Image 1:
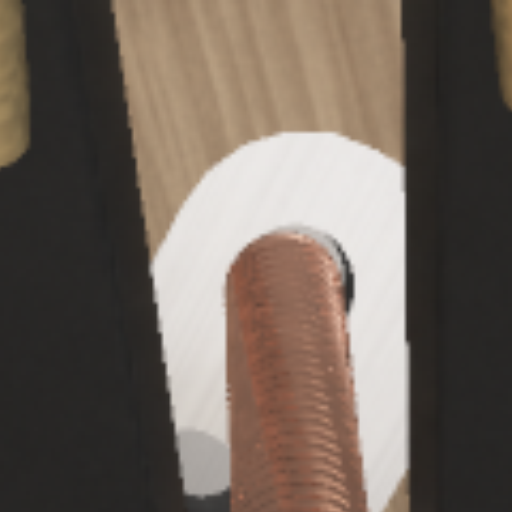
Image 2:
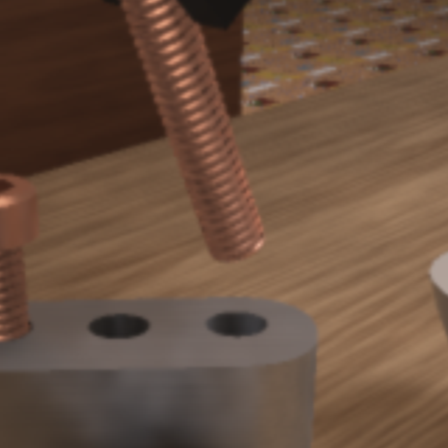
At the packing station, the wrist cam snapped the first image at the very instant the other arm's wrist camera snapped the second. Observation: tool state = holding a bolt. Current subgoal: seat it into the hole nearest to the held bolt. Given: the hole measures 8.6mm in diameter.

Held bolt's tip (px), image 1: (283, 286)
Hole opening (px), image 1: (294, 287)
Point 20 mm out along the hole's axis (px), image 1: (296, 298)
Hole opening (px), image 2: (236, 323)
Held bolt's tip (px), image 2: (237, 245)
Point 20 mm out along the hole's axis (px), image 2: (239, 180)
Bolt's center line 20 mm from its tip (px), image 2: (193, 112)
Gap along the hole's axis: 10.9 mm
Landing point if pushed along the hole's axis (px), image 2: (236, 321)
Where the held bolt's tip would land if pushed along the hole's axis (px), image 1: (283, 281)
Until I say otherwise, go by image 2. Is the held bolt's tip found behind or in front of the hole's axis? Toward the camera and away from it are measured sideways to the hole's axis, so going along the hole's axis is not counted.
Behind
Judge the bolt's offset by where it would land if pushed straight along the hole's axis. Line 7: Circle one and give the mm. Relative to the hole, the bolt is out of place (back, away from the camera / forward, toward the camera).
Back, away from the camera, 0.9 mm
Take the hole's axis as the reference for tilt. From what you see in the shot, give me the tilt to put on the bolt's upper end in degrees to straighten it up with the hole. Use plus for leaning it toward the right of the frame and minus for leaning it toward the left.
17°
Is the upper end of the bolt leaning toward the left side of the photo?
Yes
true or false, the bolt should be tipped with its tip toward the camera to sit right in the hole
true
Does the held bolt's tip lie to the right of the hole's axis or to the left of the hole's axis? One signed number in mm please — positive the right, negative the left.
-0.1
